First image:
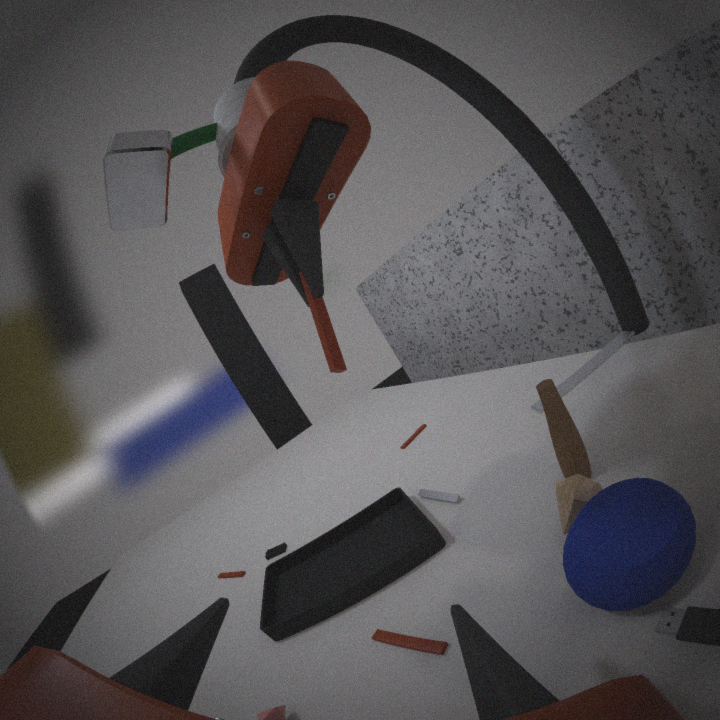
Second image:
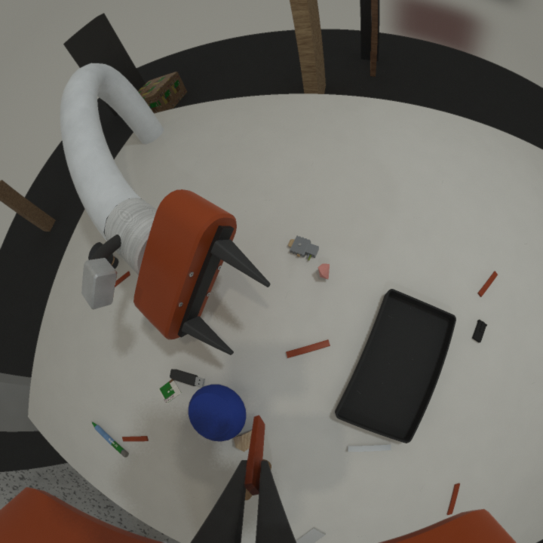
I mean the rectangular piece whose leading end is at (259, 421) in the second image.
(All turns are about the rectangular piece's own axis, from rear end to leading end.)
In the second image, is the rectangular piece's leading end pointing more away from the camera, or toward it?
away
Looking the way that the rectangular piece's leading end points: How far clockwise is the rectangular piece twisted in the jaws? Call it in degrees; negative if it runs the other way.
-25
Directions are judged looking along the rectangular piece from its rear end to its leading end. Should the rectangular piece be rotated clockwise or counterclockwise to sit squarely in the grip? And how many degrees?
clockwise, 25°
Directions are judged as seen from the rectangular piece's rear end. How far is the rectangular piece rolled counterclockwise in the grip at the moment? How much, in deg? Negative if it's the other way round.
+25
